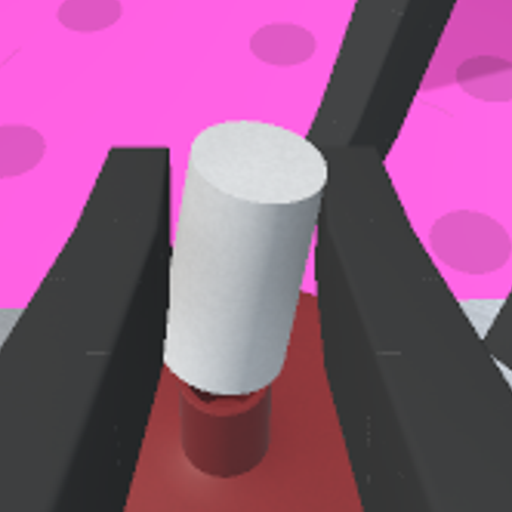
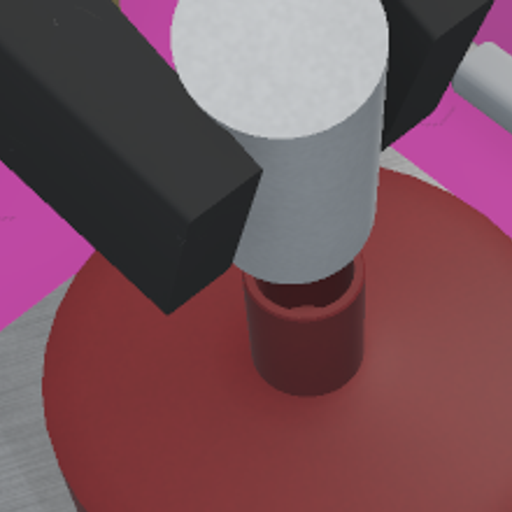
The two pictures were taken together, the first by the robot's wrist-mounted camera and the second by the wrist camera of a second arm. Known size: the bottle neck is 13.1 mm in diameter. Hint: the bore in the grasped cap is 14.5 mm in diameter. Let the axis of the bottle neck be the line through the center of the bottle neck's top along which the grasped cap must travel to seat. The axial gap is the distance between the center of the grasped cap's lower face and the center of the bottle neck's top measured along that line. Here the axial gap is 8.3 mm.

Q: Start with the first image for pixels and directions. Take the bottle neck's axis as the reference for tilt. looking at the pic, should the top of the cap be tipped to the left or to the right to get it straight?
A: left
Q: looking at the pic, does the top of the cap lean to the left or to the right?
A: right
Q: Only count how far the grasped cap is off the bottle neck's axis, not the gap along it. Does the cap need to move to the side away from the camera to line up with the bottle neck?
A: Yes
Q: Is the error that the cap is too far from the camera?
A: No
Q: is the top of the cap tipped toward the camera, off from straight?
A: no
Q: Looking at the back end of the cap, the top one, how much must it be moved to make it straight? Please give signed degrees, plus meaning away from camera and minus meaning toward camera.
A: -10.7°
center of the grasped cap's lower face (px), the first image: [221, 346]
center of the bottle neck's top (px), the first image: [224, 372]
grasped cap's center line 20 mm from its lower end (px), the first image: [245, 226]
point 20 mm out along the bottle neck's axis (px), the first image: [223, 277]
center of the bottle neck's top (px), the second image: [303, 268]
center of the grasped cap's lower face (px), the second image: [290, 204]
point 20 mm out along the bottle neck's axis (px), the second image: [297, 135]
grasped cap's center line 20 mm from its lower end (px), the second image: [284, 103]
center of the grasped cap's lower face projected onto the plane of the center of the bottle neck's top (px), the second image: [293, 256]
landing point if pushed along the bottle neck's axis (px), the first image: [221, 384]
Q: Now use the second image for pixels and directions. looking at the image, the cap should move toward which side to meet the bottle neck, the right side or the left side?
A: the right side
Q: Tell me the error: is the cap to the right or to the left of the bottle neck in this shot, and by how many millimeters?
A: To the left, 1 millimeter
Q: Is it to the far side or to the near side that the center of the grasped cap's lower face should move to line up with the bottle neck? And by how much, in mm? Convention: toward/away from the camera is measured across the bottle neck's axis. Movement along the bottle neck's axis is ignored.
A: 2 mm to the near side
